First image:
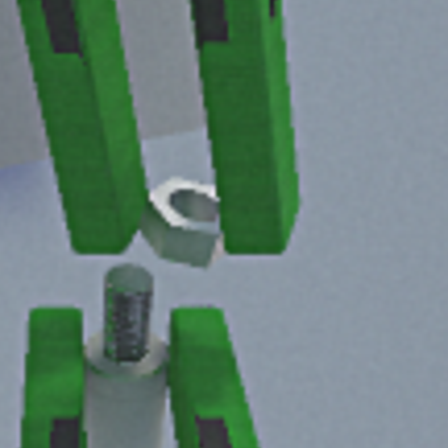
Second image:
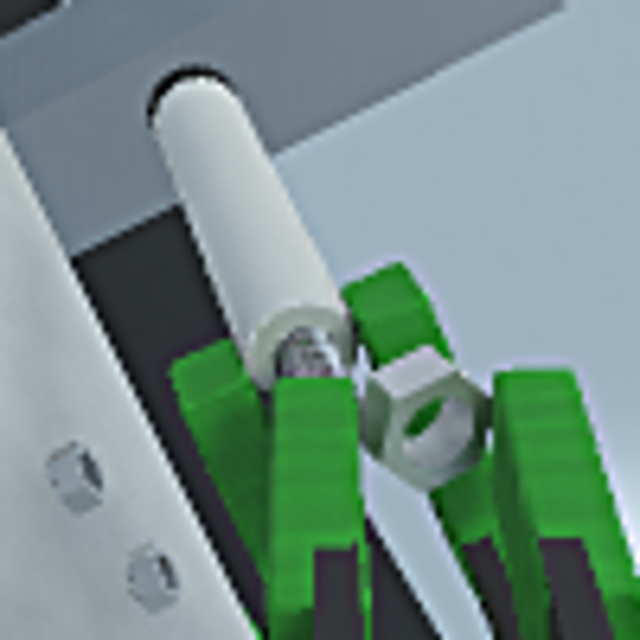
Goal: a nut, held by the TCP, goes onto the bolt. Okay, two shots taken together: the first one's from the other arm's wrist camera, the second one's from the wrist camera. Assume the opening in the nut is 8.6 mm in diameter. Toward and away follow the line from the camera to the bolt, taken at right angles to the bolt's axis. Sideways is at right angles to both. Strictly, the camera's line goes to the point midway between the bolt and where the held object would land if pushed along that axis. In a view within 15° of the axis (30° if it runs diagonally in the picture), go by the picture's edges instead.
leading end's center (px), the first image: [183, 240]
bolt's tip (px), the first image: [128, 277]
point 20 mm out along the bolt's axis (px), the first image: [133, 168]
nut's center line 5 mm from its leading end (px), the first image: [192, 215]
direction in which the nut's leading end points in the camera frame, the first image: [-0.20, 0.76, 0.61]
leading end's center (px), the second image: [409, 404]
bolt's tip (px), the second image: [332, 417]
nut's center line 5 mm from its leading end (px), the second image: [431, 425]
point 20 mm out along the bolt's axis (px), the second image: [377, 517]
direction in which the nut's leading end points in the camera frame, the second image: [-0.41, -0.40, 0.82]
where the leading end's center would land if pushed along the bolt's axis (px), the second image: [395, 377]
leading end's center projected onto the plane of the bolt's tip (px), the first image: [181, 271]
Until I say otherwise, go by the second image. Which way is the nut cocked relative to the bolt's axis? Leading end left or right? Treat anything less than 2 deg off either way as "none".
left
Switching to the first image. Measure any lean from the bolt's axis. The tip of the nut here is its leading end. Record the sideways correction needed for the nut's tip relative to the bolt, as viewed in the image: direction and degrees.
Right, 12°
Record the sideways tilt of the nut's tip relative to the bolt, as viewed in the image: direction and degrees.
Left, 12°
